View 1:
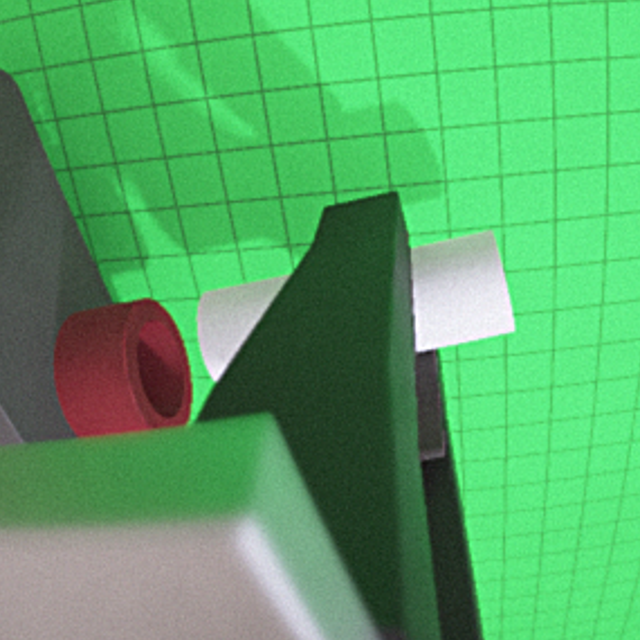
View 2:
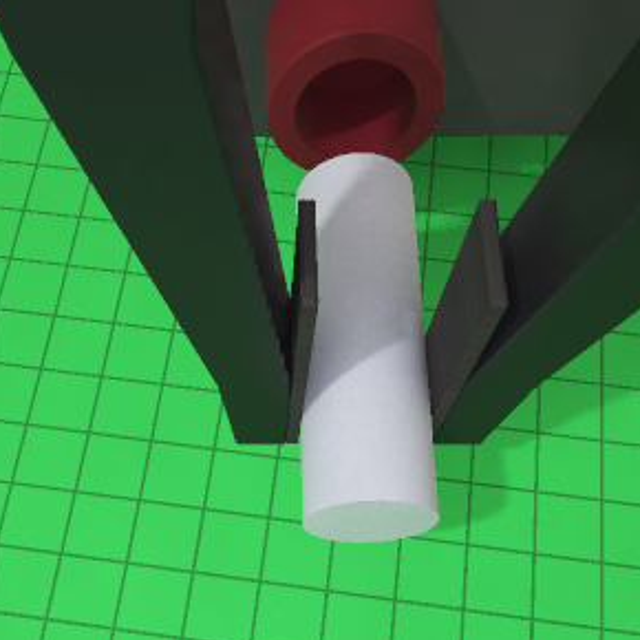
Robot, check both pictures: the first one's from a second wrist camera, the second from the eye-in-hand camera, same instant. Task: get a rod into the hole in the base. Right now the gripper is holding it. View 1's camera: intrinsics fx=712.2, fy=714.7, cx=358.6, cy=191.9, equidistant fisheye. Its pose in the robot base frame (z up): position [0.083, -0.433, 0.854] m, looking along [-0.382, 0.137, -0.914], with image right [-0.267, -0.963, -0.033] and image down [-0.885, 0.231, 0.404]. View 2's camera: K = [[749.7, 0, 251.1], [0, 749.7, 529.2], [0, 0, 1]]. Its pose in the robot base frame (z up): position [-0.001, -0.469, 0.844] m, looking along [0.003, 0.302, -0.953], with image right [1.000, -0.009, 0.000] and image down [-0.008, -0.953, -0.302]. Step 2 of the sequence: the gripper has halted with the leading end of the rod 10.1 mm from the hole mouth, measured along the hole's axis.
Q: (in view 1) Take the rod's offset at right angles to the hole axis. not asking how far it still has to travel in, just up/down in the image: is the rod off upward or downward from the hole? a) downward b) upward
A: b
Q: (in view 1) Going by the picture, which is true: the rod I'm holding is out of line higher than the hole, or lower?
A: higher
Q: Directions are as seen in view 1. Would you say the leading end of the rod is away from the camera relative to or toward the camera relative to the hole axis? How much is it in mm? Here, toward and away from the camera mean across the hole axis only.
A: Away, 6 mm
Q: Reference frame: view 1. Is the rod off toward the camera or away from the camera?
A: away from the camera
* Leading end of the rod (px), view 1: (217, 338)
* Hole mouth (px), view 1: (161, 368)
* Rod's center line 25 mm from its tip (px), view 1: (344, 314)
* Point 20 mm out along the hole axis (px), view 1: (261, 351)
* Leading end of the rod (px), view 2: (353, 198)
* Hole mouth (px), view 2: (355, 113)
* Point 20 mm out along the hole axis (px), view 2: (362, 220)
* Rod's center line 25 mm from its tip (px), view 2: (360, 336)
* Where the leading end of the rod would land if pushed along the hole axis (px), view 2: (350, 147)
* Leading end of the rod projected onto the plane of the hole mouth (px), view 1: (170, 347)
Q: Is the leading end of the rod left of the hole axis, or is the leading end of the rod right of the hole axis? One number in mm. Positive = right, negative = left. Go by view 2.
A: -1
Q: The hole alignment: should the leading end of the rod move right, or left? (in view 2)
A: Right
